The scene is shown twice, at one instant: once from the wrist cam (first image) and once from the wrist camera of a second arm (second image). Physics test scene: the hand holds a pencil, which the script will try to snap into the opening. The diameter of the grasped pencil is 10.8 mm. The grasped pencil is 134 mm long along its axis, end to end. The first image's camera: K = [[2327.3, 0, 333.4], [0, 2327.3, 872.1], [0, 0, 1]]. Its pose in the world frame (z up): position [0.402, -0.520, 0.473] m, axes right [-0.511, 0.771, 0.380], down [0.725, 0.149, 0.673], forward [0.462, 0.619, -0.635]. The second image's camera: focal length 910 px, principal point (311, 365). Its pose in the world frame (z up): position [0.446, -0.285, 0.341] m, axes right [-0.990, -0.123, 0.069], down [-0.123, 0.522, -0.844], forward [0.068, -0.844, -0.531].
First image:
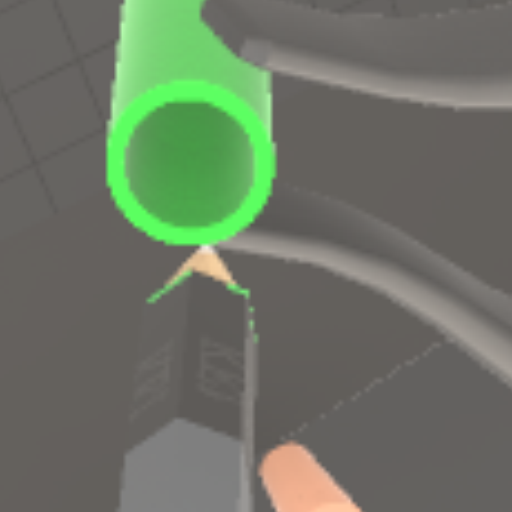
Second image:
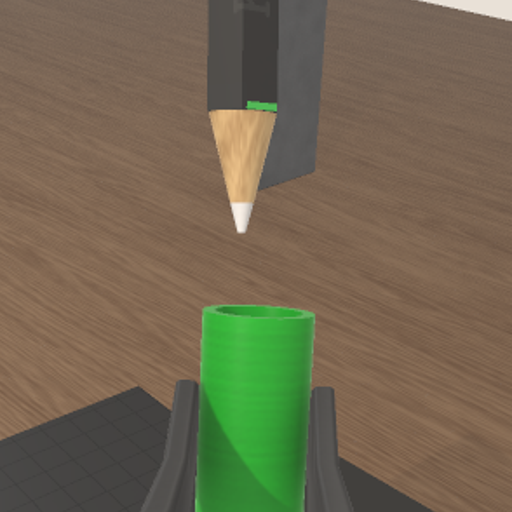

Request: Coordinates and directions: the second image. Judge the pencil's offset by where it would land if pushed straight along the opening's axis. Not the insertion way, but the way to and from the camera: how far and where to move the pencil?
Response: 2.9 mm farther from the camera
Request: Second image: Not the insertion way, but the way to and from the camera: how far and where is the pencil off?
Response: 2.9 mm too close to the camera
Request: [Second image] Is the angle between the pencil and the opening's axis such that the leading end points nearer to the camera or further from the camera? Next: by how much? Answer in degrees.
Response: Nearer, 0.8 degrees
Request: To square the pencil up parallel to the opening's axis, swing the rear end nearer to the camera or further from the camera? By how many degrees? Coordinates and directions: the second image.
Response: Nearer, 0.8 degrees
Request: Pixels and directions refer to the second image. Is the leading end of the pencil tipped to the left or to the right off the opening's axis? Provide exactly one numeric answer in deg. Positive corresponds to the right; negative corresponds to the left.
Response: 2.0
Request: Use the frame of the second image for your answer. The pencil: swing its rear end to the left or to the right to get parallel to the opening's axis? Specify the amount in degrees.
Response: Right, 2.0 degrees
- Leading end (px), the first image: (206, 249)
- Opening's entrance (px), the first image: (190, 165)
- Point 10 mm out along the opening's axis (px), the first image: (188, 203)
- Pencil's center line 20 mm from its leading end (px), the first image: (199, 343)
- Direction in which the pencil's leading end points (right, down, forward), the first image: [-0.01, -0.63, 0.78]
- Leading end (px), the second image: (241, 232)
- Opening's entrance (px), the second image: (259, 311)
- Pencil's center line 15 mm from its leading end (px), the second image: (242, 122)
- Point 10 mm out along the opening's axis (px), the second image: (262, 242)
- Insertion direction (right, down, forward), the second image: [-0.06, 0.98, 0.17]
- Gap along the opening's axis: 11.4 mm
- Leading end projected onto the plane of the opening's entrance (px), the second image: (237, 312)
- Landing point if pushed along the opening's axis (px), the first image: (207, 204)
